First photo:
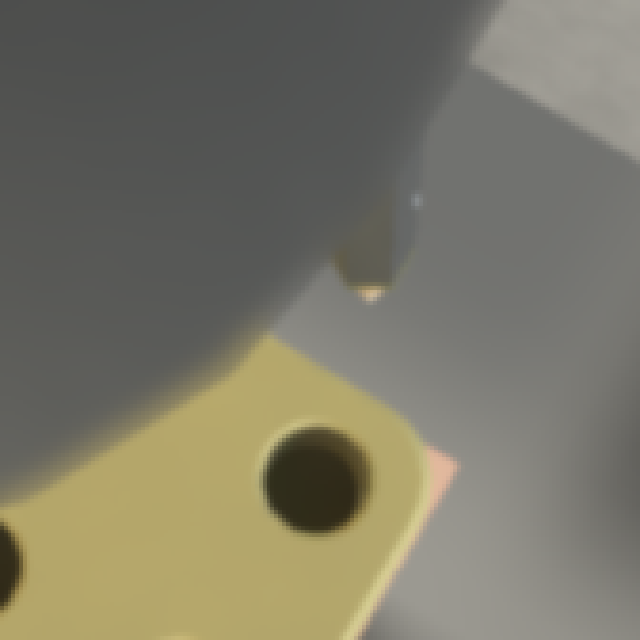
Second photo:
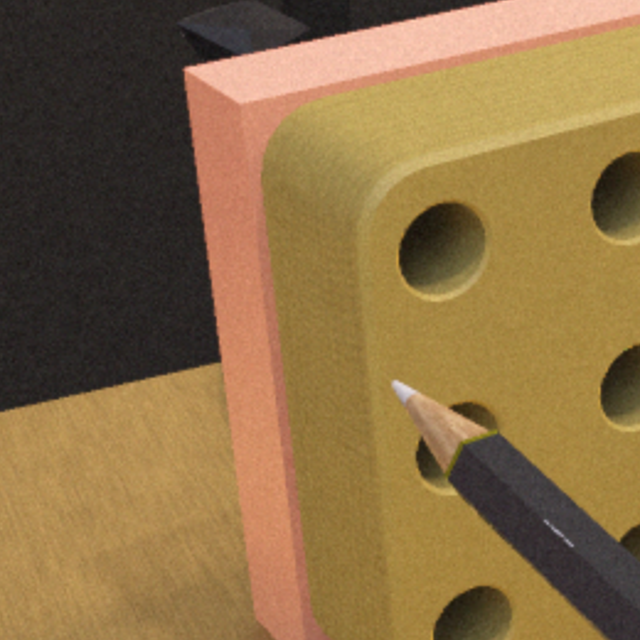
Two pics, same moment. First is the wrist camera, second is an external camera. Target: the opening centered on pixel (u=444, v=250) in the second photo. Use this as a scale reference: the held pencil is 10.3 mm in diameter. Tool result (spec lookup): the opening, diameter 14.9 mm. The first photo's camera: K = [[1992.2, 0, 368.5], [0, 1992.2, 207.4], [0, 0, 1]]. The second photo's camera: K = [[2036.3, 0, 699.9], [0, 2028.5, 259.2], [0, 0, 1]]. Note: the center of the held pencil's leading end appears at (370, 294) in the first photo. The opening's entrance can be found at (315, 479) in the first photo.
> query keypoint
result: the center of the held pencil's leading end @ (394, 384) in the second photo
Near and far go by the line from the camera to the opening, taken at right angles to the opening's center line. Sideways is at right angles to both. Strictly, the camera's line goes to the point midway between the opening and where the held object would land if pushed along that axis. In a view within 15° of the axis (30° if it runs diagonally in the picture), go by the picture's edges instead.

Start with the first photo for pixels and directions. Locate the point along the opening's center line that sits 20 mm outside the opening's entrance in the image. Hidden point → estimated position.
(320, 468)
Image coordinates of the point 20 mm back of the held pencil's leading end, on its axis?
(369, 258)
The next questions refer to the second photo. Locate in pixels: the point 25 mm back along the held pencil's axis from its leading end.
(484, 469)
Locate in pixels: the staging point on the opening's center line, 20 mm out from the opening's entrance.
(513, 294)
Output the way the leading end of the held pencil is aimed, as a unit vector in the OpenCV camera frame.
[-0.57, -0.39, 0.72]
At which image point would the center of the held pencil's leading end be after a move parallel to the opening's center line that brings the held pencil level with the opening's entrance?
(317, 324)
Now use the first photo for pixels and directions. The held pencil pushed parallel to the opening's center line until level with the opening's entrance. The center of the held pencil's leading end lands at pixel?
(360, 322)
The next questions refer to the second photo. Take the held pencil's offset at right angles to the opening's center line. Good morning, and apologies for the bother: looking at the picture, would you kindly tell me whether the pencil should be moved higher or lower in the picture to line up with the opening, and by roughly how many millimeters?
Higher, by 19.7 mm
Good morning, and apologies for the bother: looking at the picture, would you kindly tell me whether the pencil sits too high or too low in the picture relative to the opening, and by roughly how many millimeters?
Too low, by 19.7 mm
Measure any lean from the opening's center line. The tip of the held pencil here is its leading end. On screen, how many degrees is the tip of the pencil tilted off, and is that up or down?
3.8°, up
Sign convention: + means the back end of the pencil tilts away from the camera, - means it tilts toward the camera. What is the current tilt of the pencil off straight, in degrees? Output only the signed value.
+2.5
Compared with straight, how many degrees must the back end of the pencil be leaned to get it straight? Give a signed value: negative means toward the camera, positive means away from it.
-2.5°
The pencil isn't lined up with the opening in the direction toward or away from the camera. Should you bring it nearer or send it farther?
Farther
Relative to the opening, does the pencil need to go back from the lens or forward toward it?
Back from the lens, 10.6 mm.
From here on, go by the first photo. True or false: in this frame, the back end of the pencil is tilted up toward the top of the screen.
True
